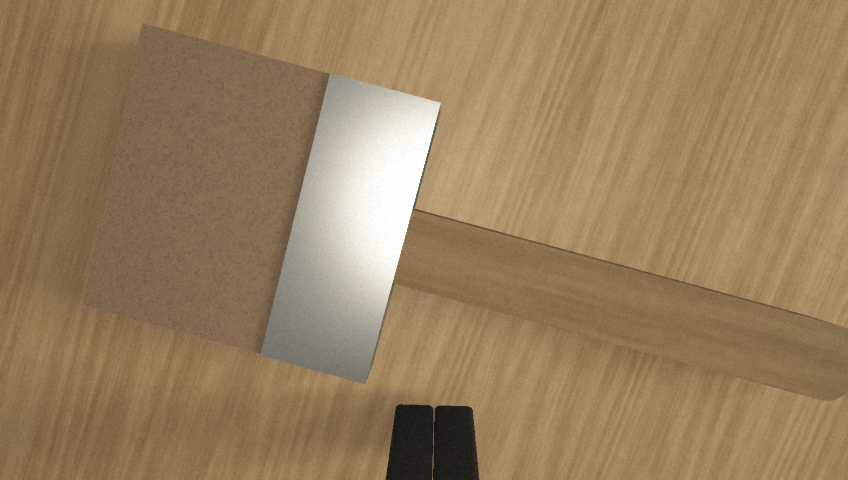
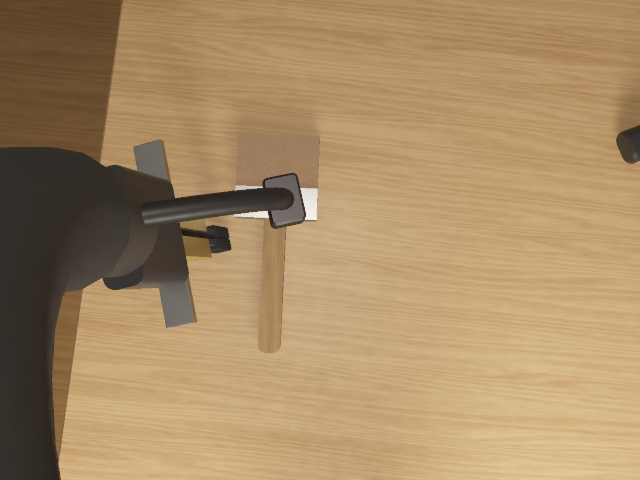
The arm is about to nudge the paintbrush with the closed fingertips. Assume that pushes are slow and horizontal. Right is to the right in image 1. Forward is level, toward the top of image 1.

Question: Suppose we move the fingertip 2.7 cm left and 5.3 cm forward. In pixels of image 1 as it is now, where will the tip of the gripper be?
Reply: (327, 224)

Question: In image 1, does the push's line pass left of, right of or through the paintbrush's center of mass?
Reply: Left of it

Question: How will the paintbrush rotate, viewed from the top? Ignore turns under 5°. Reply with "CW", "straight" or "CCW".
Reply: CW

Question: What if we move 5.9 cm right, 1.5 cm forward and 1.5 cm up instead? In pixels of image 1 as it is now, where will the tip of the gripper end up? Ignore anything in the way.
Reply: (697, 398)

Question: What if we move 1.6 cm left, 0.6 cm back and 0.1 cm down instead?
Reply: (372, 448)
